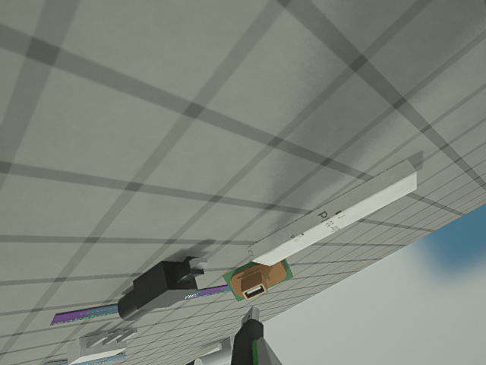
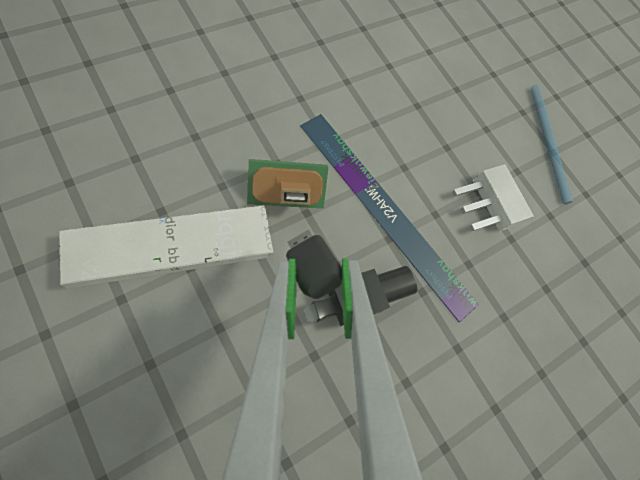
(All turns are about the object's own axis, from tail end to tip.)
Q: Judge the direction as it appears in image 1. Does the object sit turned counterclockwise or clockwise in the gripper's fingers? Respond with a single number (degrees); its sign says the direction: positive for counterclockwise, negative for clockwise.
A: 25.7
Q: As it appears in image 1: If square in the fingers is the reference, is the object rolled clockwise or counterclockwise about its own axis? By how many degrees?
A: counterclockwise, 25.7 deg
